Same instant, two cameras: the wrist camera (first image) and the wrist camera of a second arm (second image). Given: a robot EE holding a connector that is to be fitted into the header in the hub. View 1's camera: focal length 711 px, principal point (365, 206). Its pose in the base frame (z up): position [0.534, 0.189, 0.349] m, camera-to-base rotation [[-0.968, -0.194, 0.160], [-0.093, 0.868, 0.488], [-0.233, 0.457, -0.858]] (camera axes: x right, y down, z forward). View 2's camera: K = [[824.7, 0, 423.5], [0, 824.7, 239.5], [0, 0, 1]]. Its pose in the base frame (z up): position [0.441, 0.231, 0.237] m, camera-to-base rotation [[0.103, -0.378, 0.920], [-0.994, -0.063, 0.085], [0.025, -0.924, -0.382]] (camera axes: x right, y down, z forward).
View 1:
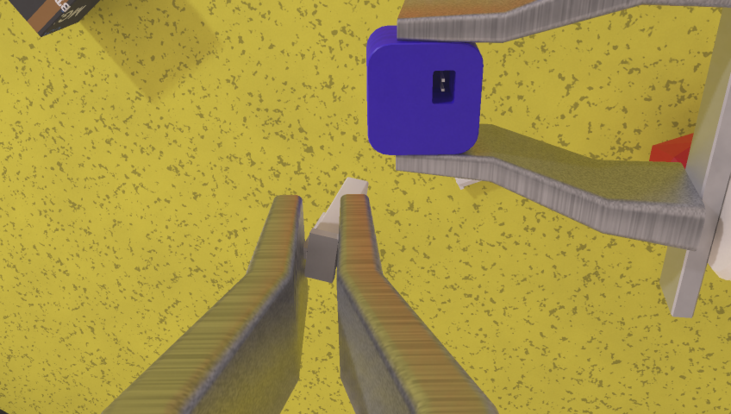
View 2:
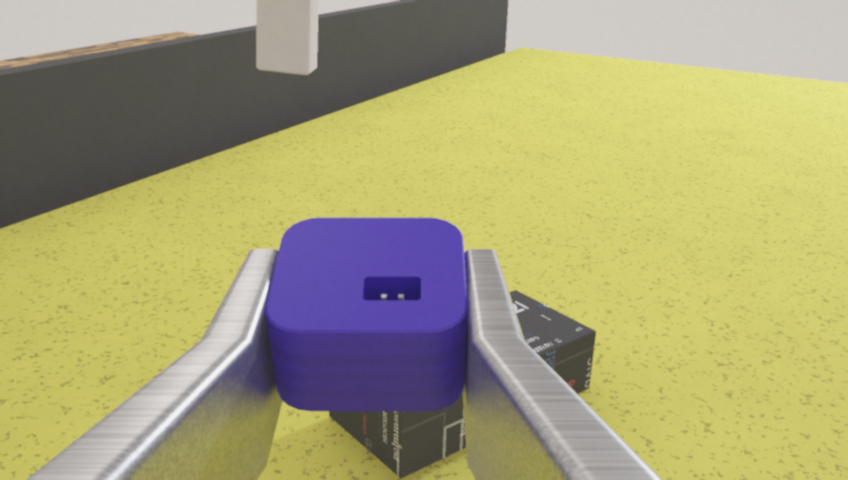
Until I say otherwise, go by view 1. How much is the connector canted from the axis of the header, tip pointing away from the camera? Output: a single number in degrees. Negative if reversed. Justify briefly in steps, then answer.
Tip at (355, 194)
20 mm back along its center line: (333, 235)
If it were straight, that would be at (355, 243)
The difference has a component of 9.0 px towards the camera
At about 4.34 px/mm, that's 9.0 / 4.34 = 2.1 mm
Its back end leans asin(2.1 / 20) = 6° that way, so its tip points away from the camera
So: 6

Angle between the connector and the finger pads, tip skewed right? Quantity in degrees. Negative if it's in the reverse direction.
12

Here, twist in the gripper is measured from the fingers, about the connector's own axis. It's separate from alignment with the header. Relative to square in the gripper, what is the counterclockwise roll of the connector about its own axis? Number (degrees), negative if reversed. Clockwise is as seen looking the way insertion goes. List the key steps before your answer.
Across its tip, its midline runs from (344, 192) to (366, 197)
Square in the fingers, that would run from (344, 194) to (366, 195)
So it's rolled about 9° clockwise
So: -9

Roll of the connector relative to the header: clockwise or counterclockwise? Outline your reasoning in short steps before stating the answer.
Across its tip, its midline runs from (344, 192) to (366, 197)
Matched to the header, that would run from (344, 193) to (366, 195)
So it's rolled about 9° clockwise
So: Clockwise

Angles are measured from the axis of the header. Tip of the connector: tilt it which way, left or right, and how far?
12° to the left

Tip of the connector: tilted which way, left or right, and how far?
12° to the right

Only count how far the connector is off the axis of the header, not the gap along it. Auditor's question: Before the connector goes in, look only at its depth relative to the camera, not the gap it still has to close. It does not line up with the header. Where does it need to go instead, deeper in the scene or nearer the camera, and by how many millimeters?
Nearer the camera, 13.0 mm

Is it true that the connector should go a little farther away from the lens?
No

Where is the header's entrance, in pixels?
(443, 87)

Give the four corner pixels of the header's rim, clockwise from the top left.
(433, 70), (455, 70), (454, 103), (431, 104)

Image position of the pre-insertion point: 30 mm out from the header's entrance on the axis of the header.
(458, 137)

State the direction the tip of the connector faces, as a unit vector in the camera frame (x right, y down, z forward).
[0.21, -0.41, 0.89]

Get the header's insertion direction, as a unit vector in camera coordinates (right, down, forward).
[-0.01, -0.49, 0.87]

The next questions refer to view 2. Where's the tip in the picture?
(287, 69)

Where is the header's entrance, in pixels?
(392, 288)

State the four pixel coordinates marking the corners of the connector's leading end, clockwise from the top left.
(255, 69), (266, 63), (317, 68), (308, 75)

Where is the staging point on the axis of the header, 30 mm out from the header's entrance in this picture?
(386, 102)

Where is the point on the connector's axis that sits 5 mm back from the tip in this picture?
(287, 35)

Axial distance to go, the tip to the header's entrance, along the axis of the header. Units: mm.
24.6 mm

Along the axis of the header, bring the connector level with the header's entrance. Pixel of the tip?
(301, 206)

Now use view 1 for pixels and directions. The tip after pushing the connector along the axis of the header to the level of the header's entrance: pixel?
(356, 148)

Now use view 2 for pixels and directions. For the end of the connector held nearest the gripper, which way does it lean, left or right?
right

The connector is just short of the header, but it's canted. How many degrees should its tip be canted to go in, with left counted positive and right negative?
-6°

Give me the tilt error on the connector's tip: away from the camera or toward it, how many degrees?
Toward the camera, 12°

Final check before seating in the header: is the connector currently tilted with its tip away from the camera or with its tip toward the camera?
It is tilted with its tip 12° toward the camera.
